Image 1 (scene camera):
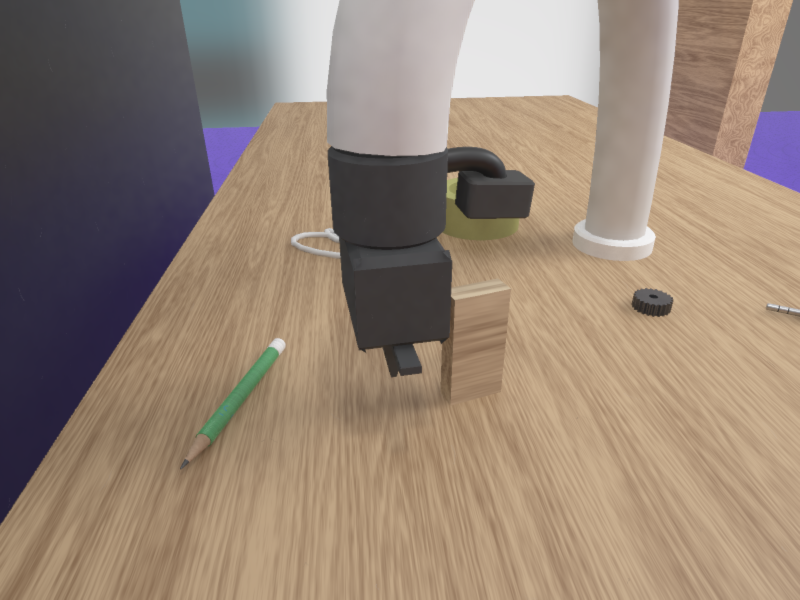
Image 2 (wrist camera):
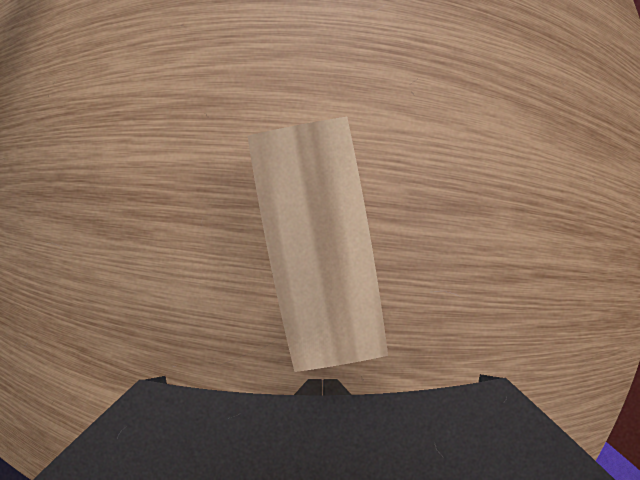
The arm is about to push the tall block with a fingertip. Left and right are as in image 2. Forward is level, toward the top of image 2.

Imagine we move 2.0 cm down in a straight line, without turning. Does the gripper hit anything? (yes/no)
no
